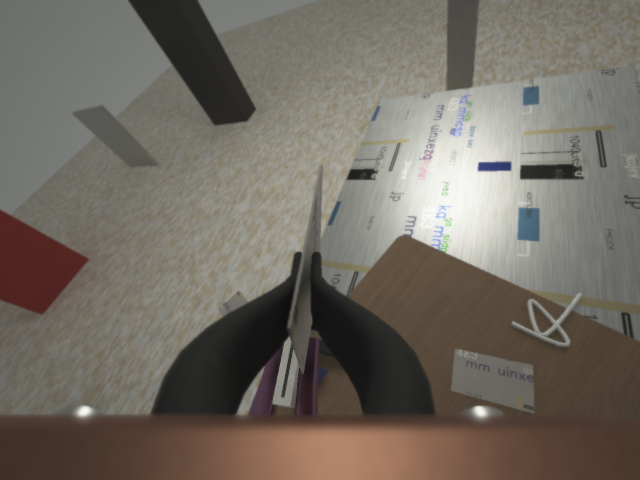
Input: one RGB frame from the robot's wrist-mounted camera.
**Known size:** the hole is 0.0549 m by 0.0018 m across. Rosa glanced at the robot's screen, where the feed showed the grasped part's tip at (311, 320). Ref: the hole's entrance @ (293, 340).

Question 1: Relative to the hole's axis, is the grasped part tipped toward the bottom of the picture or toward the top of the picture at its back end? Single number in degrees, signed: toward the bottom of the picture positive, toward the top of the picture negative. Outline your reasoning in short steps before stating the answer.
Leading end at (311, 320)
50 mm back along its center line: (309, 284)
If it were straight, that would be at (310, 284)
The difference has a component of 0.3 px toward the top of the picture
At about 2.38 px/mm, that's 0.3 / 2.38 = 0.1 mm
Its back end leans asin(0.1 / 50) = 0° that way
Final answer: 0
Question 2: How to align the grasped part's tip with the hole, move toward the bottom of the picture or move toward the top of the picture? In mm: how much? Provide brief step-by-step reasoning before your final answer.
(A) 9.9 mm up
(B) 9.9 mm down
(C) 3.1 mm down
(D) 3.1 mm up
Leading end at (311, 320), hole at (293, 340)
Gap along the axis ≈ 2.9 mm
Pushed straight in, it lands at (311, 322)
Its miss has a component of 18.4 px toward the top of the picture
Scale that way ≈ 1.86 px/mm
Offset = 18.4 / 1.86 = 9.9 mm
Final answer: B
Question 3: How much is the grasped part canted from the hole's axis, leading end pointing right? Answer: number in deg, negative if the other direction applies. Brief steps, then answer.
Leading end at (311, 320)
50 mm back along its center line: (309, 284)
If it were straight, that would be at (310, 284)
The difference has a component of 0.6 px left
At about 2.57 px/mm, that's 0.6 / 2.57 = 0.2 mm
Its back end leans asin(0.2 / 50) = 0° that way
Final answer: 0
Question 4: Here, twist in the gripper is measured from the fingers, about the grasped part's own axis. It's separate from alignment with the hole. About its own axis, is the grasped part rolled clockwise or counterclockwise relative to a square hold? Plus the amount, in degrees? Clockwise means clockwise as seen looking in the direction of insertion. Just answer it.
Clockwise, 8°
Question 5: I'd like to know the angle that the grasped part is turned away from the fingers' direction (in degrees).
52°
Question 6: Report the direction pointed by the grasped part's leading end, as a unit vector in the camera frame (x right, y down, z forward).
[-0.02, 0.49, 0.87]
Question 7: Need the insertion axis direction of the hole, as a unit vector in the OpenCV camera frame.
[-0.02, 0.49, 0.87]
